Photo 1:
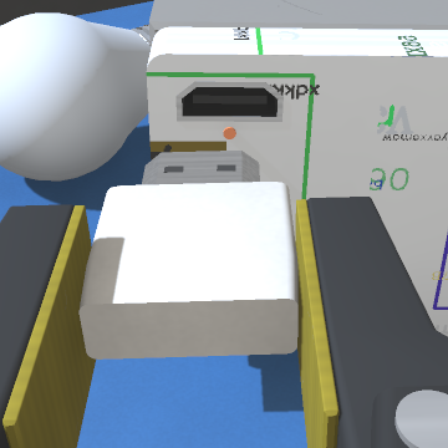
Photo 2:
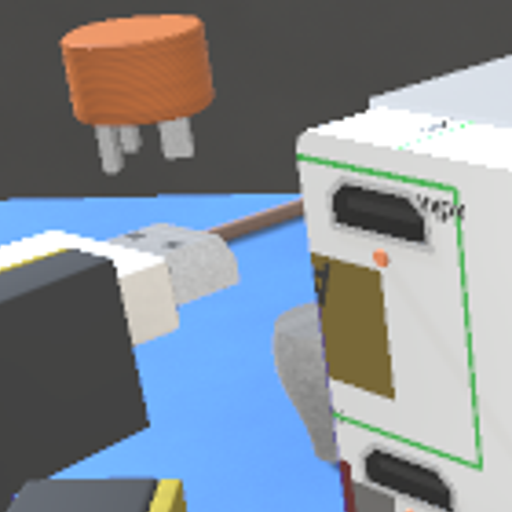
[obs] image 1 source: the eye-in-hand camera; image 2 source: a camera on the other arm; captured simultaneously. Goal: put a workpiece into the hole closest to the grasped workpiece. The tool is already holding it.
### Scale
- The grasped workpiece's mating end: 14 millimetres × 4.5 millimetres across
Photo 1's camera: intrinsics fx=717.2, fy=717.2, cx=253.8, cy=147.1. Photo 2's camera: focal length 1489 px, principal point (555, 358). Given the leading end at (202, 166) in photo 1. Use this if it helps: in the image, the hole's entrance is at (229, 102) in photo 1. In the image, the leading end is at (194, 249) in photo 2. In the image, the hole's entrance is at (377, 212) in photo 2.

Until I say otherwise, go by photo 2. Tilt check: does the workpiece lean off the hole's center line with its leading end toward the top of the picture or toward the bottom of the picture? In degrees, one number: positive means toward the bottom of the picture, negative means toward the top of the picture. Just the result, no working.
0
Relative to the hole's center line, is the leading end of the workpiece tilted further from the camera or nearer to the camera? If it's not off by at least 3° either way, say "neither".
neither
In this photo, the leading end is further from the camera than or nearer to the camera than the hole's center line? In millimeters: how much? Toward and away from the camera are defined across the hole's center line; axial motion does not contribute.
further, 3 mm
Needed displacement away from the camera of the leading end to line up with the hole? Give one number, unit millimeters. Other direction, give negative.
-3
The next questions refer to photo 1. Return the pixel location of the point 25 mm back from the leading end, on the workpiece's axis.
(192, 305)
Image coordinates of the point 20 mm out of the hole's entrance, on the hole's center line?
(231, 172)
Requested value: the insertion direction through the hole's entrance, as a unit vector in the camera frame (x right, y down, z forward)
[-0.04, -0.50, 0.87]
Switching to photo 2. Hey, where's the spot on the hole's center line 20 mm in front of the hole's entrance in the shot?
(229, 268)
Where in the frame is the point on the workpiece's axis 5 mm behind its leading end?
(152, 264)
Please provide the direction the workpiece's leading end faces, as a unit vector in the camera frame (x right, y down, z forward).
[0.66, -0.34, 0.67]
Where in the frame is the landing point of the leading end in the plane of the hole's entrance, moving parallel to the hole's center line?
(352, 192)
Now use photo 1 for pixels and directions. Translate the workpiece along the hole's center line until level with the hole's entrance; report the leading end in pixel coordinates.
(205, 92)
